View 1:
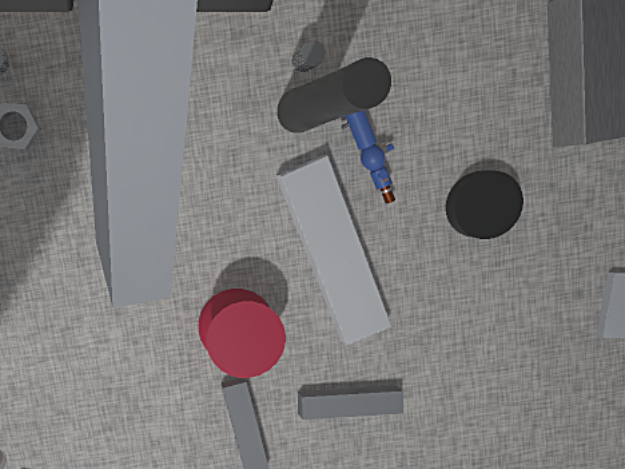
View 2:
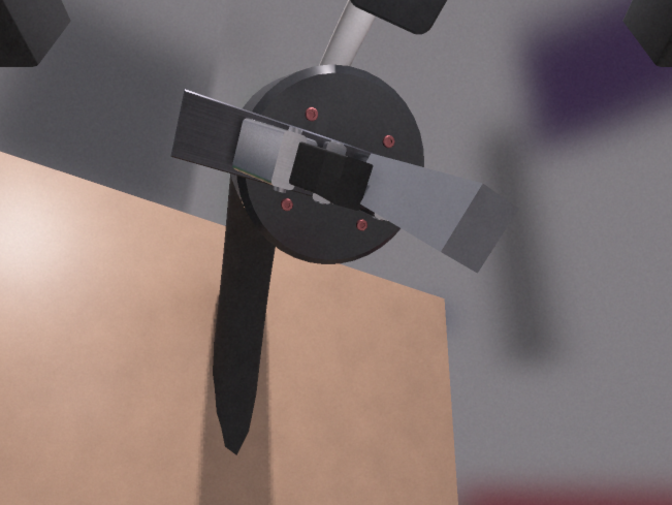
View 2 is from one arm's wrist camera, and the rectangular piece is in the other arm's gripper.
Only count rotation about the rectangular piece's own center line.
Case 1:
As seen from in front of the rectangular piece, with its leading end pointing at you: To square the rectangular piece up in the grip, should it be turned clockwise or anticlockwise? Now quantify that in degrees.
Anticlockwise, 13 deg

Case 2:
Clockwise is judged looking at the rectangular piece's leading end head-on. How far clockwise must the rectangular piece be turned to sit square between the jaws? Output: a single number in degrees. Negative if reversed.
-13
